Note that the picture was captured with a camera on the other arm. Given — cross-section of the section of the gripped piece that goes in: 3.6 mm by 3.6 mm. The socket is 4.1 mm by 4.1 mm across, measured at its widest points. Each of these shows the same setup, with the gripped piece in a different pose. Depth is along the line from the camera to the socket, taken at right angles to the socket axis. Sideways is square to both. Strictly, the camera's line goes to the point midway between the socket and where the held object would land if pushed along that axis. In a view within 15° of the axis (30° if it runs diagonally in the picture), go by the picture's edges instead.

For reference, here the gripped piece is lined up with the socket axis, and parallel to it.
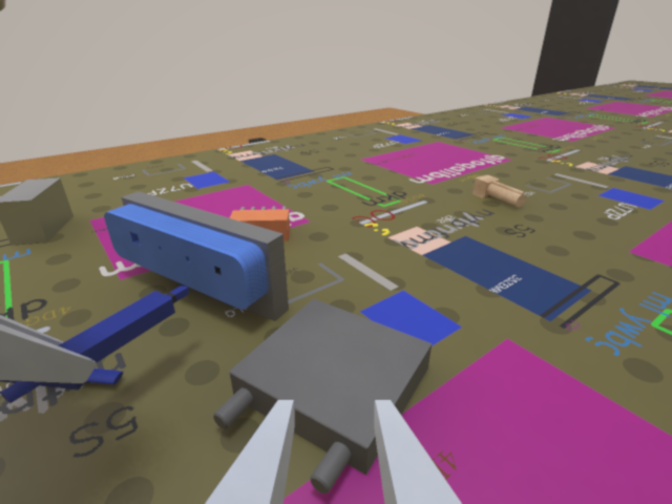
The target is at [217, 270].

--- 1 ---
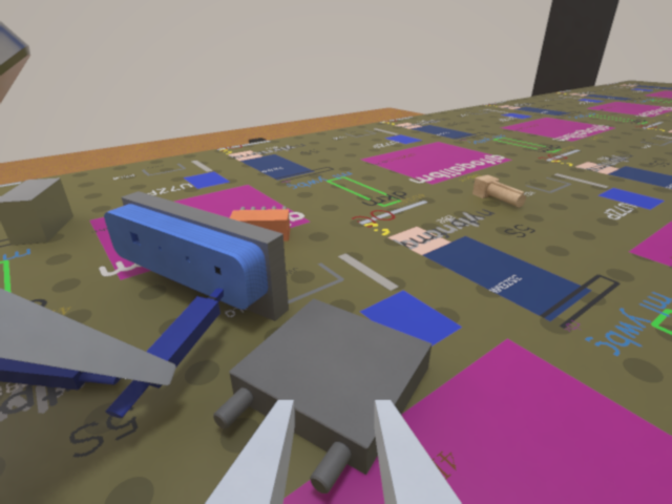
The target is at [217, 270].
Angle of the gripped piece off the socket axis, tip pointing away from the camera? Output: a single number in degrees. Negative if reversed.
9
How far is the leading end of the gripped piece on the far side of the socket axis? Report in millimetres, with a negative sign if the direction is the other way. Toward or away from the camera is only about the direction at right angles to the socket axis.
4.4
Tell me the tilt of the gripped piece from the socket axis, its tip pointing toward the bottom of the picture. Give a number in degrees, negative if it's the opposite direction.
-12
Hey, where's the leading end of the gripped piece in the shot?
[221, 290]
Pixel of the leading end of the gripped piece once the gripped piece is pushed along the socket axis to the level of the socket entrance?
[223, 288]
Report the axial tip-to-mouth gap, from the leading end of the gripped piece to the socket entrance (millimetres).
1.4 mm

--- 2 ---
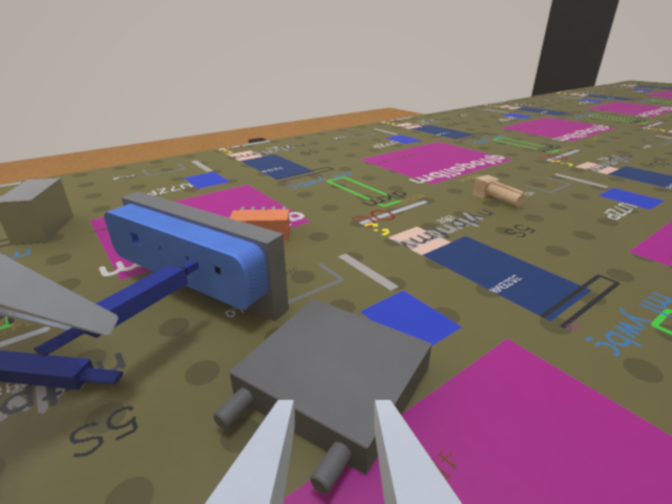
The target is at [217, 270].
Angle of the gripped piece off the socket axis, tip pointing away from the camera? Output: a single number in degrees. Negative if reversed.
3
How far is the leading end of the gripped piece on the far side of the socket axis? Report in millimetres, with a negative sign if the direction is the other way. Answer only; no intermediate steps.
5.3
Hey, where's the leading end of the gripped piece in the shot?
[197, 263]
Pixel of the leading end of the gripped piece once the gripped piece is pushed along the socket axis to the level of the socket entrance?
[203, 259]
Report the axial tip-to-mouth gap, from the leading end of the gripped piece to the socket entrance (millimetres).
4.1 mm

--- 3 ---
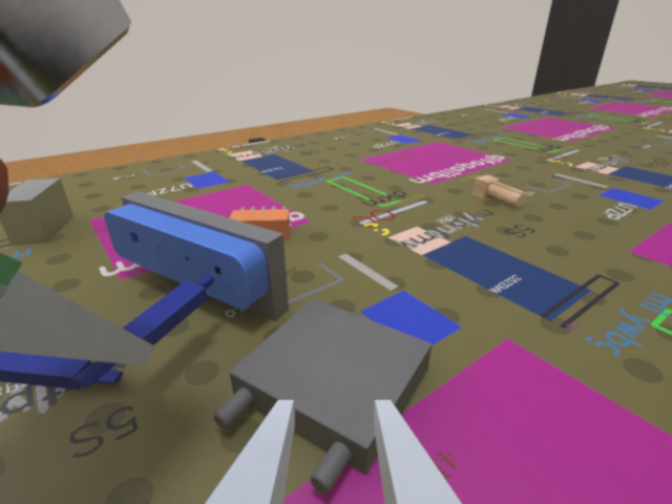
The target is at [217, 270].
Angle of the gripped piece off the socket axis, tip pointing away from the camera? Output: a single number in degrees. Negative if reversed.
8
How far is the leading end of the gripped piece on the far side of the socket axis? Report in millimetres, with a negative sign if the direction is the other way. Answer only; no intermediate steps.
3.9
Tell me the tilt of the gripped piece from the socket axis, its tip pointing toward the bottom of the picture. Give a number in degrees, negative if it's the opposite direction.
-6
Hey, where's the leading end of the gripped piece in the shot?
[212, 277]
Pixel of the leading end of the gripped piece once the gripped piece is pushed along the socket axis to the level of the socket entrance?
[215, 275]
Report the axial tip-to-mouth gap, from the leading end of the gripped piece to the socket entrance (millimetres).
2.2 mm

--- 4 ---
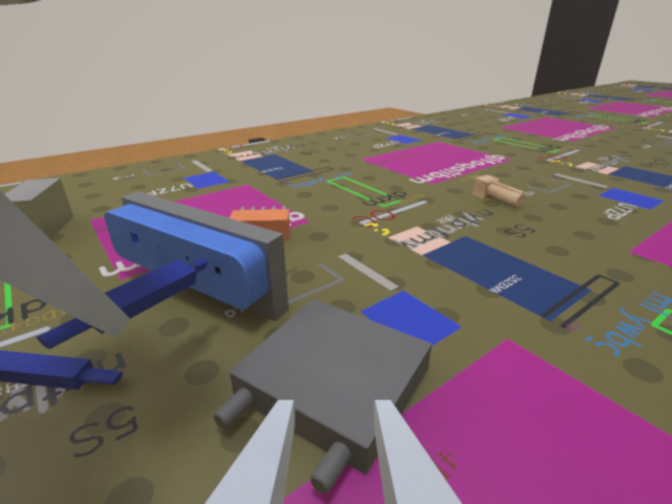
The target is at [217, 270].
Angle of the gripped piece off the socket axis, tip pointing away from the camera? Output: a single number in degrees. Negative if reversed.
7
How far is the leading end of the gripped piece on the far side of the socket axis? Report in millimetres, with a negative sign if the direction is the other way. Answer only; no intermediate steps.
-2.8
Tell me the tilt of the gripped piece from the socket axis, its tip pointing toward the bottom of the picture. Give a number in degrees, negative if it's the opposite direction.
2
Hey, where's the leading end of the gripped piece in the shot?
[206, 261]
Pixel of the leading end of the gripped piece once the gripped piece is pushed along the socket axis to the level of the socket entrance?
[213, 257]
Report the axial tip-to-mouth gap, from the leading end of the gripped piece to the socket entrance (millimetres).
4.7 mm

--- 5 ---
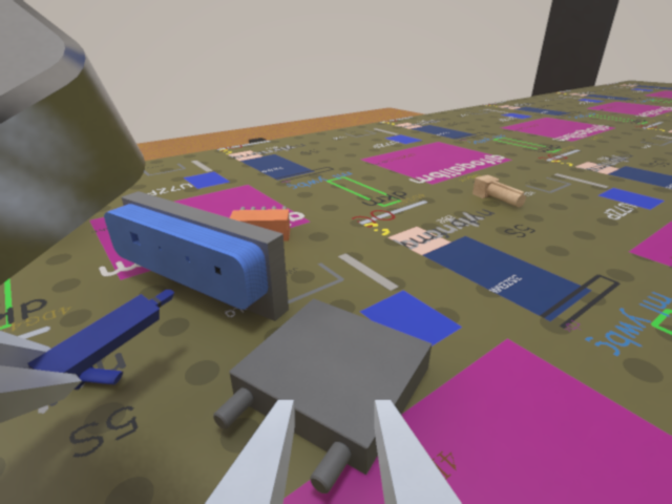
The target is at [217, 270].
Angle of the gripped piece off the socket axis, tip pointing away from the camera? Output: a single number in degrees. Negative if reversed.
0
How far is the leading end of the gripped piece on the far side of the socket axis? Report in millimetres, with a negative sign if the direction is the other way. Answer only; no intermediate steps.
2.0
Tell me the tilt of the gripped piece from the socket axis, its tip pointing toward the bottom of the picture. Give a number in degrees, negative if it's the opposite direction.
-2
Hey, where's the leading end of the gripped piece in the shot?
[172, 292]
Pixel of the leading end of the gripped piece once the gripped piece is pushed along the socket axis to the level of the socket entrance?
[213, 268]
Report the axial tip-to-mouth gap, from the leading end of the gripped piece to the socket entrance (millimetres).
23.9 mm

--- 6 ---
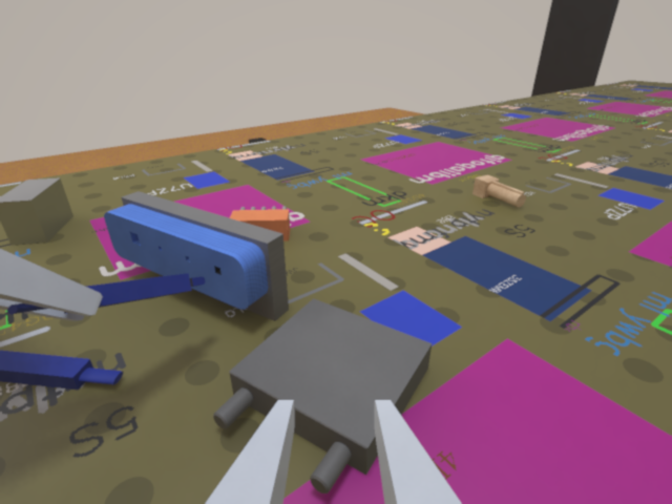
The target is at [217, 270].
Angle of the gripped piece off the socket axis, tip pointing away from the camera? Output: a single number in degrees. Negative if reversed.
11
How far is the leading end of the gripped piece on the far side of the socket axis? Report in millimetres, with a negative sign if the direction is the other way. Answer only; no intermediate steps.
-4.3
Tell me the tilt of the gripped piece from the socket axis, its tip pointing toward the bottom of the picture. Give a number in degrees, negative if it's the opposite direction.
18
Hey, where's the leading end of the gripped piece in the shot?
[203, 280]
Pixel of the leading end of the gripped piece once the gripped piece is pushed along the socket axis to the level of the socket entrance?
[222, 269]
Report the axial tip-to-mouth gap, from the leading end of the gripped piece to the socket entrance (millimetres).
11.7 mm

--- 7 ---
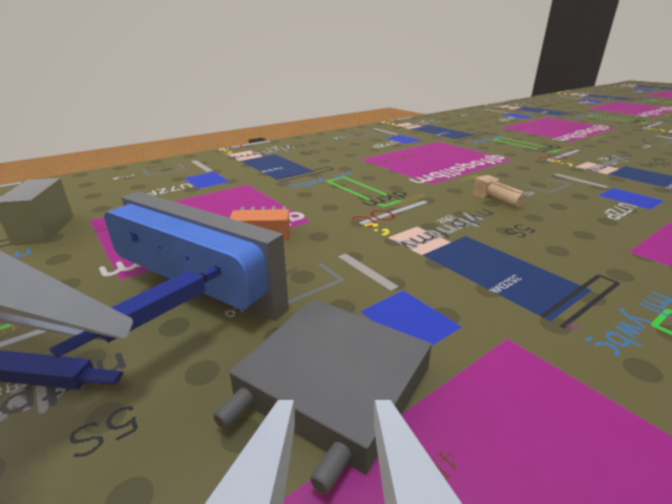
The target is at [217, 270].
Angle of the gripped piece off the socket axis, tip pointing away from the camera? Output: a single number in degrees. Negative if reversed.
-5
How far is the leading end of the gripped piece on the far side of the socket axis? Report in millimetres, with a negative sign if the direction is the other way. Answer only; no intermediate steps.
-1.5
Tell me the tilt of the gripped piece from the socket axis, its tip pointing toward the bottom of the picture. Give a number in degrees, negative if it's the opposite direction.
4
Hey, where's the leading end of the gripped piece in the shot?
[218, 270]
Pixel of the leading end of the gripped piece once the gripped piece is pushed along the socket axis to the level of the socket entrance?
[219, 269]
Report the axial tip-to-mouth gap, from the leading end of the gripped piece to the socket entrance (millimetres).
0.8 mm
